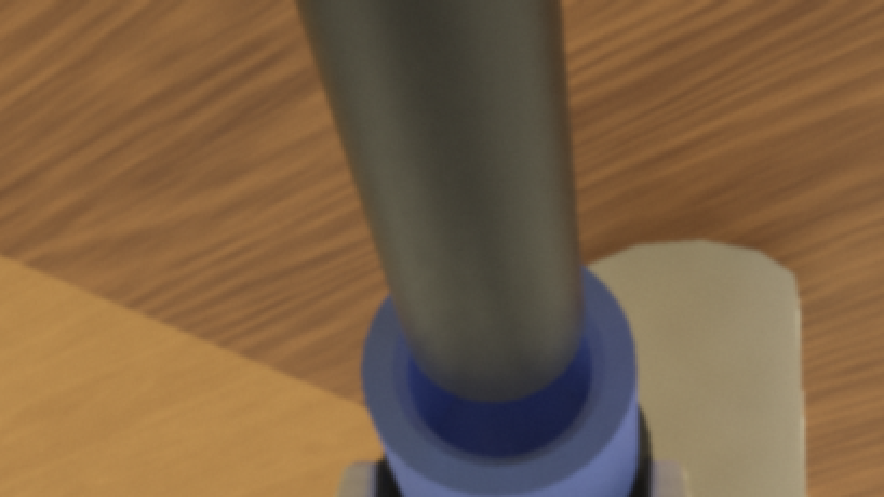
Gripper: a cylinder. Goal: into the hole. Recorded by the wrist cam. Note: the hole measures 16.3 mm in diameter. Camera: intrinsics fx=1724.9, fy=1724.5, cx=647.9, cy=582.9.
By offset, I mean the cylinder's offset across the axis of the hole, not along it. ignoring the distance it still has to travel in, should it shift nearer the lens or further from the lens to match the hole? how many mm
nearer the lens, 1.7 mm

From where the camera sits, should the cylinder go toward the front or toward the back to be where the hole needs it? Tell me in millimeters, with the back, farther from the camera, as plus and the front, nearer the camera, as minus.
-1.7 mm

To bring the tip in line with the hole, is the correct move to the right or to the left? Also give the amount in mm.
left, 0.4 mm

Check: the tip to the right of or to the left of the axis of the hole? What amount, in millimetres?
right, 0.4 mm

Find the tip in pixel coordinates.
(493, 317)

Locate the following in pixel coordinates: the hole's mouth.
(499, 365)

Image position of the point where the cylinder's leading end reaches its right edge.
(583, 300)

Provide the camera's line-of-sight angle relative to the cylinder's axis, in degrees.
25°

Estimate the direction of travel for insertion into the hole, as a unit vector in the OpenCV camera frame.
[0.00, 0.27, 0.96]

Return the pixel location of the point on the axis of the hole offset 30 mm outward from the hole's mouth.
(465, 200)

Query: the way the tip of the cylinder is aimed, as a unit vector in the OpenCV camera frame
[0.00, 0.27, 0.96]

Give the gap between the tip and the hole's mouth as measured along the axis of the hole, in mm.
6.2 mm

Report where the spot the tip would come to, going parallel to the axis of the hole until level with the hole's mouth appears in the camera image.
(499, 346)
